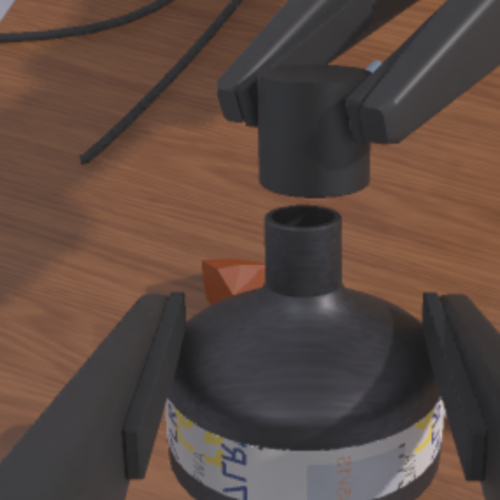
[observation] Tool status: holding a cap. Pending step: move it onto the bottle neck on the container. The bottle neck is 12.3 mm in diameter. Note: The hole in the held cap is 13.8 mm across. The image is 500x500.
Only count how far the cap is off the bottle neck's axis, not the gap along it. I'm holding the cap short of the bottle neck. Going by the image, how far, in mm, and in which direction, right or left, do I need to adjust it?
1.8 mm, left
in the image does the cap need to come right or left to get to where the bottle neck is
left
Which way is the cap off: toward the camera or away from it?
Away from the camera, 2.6 mm.
